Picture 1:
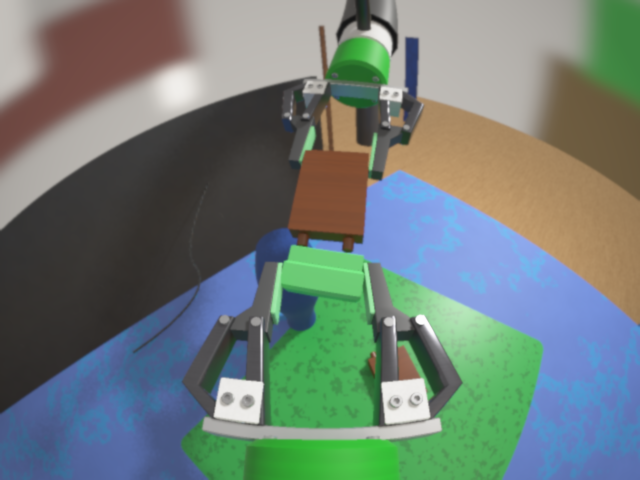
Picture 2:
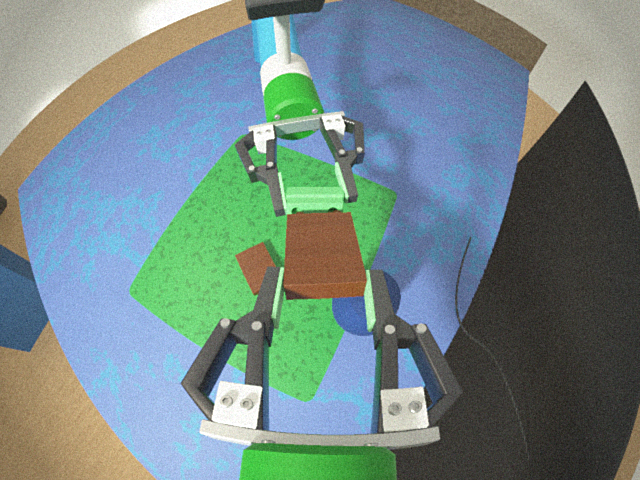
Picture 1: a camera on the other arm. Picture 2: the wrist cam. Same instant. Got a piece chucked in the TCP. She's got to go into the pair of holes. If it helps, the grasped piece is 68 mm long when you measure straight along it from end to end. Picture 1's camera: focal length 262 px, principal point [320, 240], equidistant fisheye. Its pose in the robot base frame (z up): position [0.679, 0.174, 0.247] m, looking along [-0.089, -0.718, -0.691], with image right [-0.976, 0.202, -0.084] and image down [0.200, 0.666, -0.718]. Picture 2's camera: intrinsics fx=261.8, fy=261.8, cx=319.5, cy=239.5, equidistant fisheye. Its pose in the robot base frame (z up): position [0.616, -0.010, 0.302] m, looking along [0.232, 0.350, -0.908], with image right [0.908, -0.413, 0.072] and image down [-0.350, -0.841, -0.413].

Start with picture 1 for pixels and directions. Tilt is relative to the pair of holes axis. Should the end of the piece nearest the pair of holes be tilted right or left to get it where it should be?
left
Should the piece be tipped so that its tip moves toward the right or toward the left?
Its tip should move toward the left.
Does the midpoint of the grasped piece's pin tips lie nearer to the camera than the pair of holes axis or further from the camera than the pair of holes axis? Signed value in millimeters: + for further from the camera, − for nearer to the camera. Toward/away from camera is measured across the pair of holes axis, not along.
0
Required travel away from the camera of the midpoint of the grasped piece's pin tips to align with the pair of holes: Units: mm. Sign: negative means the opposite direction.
0
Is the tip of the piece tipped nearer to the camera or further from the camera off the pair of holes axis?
Nearer
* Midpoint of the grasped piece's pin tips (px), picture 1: [324, 249]
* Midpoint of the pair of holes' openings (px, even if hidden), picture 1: [328, 253]
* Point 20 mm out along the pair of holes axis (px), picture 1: [334, 221]
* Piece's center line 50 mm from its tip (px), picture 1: [334, 177]
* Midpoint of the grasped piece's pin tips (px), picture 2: [318, 213]
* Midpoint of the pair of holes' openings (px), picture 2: [314, 211]
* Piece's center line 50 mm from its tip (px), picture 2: [323, 266]
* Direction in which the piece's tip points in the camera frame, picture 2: [-0.06, -0.68, 0.73]
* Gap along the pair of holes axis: 2 mm
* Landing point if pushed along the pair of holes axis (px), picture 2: [318, 212]
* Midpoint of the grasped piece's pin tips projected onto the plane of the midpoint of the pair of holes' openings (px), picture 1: [323, 253]
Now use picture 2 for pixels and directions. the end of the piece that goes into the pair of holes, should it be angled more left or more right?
right
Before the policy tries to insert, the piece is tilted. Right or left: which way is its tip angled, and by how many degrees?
Left, 3.1 degrees
